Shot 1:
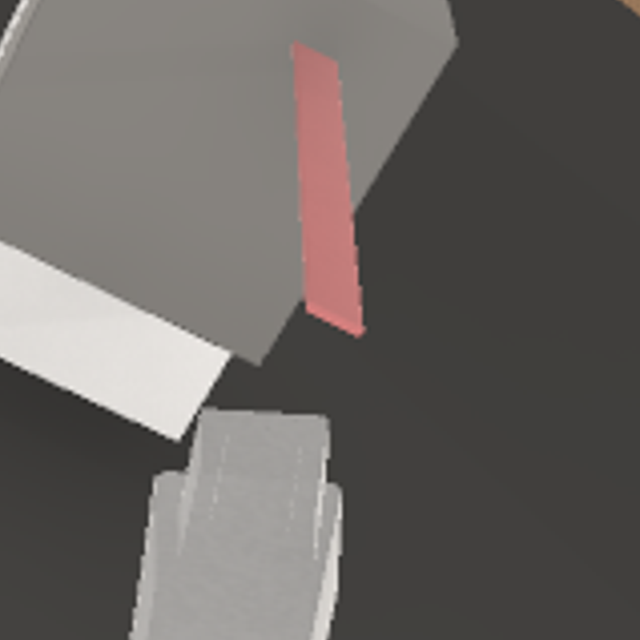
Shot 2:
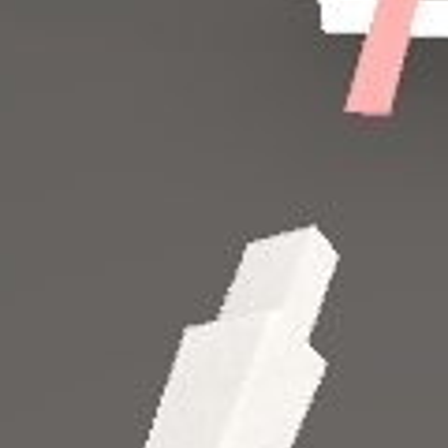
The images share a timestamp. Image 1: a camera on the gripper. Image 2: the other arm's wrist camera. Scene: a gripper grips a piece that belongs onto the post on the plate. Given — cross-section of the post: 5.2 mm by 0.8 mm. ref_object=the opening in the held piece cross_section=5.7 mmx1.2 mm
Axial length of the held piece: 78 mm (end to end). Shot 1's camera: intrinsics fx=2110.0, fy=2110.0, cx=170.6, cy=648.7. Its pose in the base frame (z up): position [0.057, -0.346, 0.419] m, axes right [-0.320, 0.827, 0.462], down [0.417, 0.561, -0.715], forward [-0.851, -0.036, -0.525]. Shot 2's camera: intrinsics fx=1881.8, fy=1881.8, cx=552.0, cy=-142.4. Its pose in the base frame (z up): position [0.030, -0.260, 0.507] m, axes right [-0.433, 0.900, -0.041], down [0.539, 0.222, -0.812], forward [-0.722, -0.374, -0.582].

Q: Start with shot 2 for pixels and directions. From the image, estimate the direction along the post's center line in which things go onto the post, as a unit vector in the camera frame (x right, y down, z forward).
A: [0.11, -0.58, 0.81]
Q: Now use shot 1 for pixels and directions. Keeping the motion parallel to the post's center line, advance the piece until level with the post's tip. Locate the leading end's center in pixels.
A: [262, 324]
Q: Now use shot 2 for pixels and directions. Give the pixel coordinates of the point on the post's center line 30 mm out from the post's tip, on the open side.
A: [313, 305]
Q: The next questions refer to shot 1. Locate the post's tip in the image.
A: [334, 319]
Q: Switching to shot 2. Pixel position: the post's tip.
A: [367, 110]
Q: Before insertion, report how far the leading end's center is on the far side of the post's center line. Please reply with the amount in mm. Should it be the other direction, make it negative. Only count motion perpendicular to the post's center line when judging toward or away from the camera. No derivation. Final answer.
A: 4.6
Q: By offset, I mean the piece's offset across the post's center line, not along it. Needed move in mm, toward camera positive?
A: 4.6 mm
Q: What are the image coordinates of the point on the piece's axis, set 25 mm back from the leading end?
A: [221, 436]
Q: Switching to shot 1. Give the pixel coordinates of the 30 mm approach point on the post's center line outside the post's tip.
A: [348, 511]
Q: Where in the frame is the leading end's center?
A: [264, 440]
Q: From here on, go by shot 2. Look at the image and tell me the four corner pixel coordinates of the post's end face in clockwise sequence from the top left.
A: [345, 107], [388, 109], [389, 114], [346, 112]
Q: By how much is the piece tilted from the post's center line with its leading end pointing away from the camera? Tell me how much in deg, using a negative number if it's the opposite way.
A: -4
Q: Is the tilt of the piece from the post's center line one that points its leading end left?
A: no
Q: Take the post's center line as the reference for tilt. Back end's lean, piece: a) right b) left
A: b
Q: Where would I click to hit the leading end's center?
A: [294, 247]
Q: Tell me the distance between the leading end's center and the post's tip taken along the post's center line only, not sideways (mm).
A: 19.1 mm
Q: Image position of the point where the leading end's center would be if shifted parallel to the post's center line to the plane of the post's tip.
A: [329, 128]
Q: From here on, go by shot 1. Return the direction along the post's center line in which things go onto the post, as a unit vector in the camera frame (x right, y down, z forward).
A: [0.03, -0.58, 0.81]
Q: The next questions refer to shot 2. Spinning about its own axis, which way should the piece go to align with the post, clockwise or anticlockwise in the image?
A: It should go clockwise.
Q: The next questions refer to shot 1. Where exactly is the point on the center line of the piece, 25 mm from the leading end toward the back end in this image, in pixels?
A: [230, 630]
